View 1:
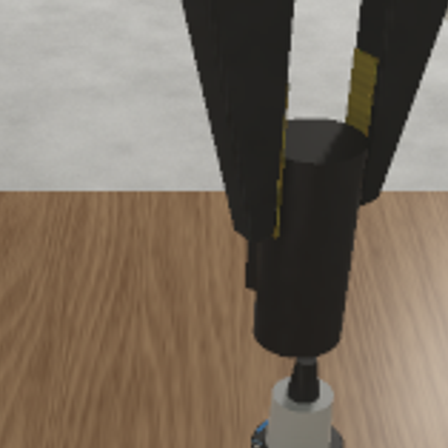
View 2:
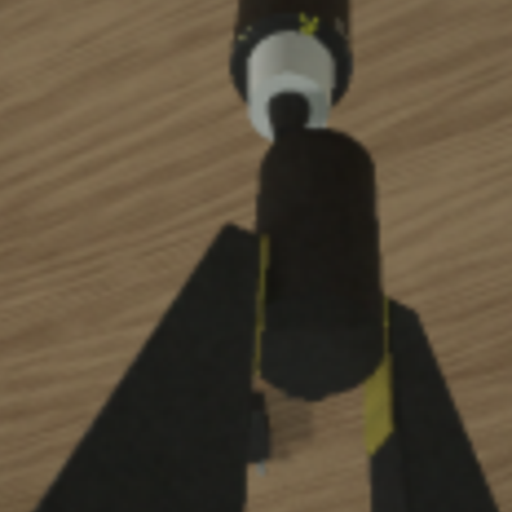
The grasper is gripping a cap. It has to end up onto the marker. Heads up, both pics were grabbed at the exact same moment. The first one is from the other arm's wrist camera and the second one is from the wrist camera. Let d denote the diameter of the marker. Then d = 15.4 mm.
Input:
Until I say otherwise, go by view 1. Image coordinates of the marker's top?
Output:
[306, 359]
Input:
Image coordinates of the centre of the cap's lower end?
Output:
[296, 333]
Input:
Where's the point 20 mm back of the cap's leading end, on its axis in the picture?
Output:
[305, 243]
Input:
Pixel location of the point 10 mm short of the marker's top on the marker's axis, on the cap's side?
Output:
[311, 319]
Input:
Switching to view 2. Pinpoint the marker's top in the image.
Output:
[287, 138]
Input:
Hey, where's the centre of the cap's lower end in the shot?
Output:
[317, 175]
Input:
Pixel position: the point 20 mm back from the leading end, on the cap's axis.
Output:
[316, 253]
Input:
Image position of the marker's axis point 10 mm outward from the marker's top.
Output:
[285, 172]
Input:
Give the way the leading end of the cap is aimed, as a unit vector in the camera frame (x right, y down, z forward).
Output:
[-0.01, -0.60, 0.80]
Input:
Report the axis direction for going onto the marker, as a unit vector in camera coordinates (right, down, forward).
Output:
[-0.01, -0.60, 0.80]
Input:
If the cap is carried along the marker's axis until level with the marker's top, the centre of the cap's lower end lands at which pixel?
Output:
[317, 145]
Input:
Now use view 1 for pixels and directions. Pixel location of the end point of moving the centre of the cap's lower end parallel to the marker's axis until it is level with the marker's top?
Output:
[293, 369]
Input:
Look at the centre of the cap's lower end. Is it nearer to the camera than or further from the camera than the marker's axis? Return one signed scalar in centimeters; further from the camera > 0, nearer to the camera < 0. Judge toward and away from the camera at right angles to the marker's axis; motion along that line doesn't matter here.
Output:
-0.44
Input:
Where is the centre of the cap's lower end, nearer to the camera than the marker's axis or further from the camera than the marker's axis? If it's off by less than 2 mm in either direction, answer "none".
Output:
Nearer
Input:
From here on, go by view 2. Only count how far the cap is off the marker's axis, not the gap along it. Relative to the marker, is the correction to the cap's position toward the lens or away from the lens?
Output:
Toward the lens
